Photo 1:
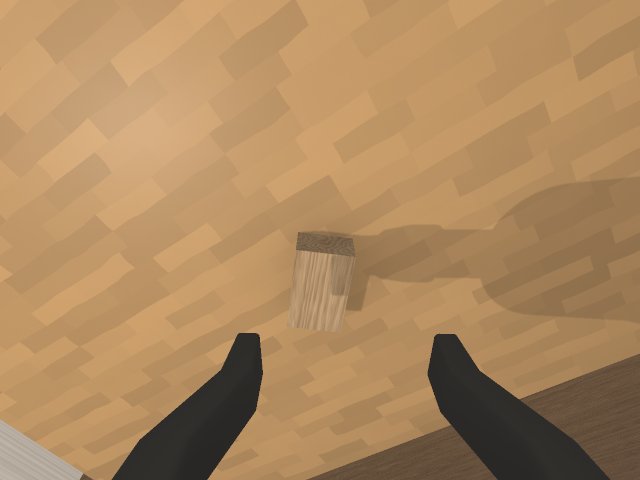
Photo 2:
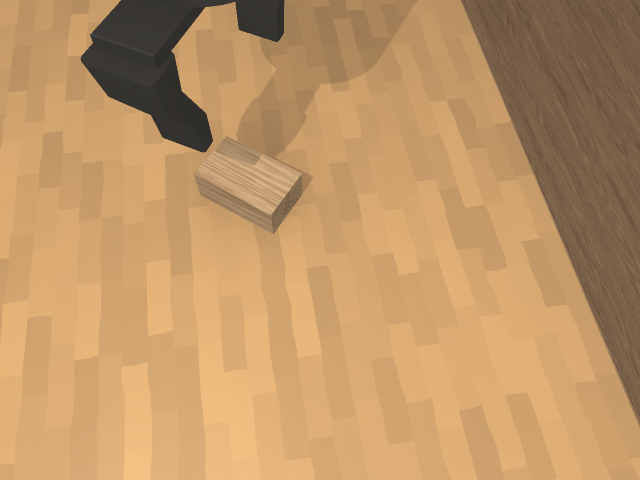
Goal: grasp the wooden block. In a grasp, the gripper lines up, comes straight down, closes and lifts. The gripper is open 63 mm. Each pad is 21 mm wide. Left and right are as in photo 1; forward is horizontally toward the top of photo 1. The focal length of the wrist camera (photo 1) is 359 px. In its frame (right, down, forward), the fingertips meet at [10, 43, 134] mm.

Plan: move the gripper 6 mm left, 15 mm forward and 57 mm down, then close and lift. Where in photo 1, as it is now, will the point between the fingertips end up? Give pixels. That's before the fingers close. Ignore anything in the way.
[328, 247]

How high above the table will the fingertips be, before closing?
17 mm

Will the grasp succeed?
Yes.

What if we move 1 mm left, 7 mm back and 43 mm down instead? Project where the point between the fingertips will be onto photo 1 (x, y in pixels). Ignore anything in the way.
[338, 301]

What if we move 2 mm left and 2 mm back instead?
[340, 359]

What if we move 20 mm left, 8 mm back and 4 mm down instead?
[292, 362]

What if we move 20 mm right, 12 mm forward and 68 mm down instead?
[377, 243]
